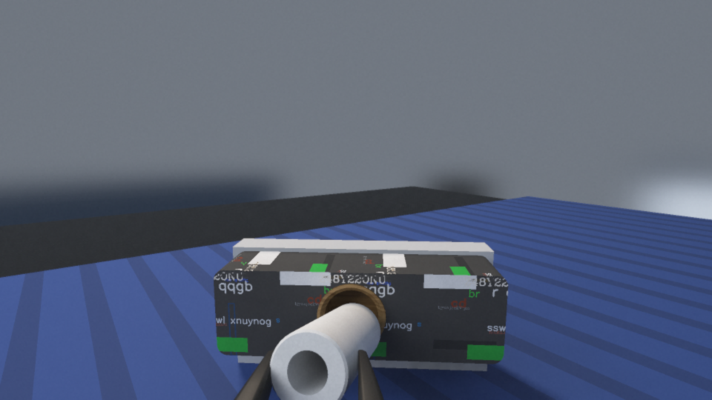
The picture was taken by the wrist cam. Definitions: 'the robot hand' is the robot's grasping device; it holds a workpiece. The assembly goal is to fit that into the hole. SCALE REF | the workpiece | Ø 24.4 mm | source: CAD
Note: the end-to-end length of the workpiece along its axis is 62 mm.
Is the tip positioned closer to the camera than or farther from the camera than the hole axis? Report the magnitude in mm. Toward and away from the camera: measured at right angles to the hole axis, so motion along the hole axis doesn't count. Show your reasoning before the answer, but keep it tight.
Tip at (353, 331), hole at (351, 317)
Gap along the axis ≈ 5.7 mm
Pushed straight in, it lands at (354, 325)
Its miss has a component of 7.2 px farther from the camera
Scale that way ≈ 2.04 px/mm
Offset = 7.2 / 2.04 = 3.5 mm
Answer: farther, 3.5 mm

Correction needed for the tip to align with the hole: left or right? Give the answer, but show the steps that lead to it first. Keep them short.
Tip at (353, 331), hole at (351, 317)
Gap along the axis ≈ 5.7 mm
Pushed straight in, it lands at (354, 325)
Its miss has a component of 4.0 px right
Scale that way ≈ 2.18 px/mm
Offset = 4.0 / 2.18 = 1.8 mm
Answer: left

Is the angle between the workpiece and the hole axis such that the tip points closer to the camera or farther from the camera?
farther

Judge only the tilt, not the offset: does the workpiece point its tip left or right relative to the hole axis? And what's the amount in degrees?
right, 11 deg

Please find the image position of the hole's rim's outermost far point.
(347, 342)

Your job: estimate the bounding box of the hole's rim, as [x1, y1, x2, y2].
[324, 292, 378, 342]

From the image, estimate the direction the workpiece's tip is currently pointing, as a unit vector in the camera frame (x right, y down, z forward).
[0.21, 0.13, 0.97]

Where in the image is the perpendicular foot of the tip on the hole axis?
(350, 323)
